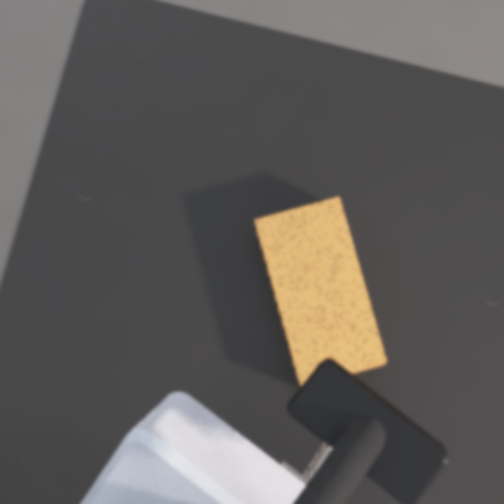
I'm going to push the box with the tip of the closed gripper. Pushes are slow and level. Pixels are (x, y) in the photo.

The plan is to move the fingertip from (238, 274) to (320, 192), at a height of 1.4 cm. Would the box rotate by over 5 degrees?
Yes
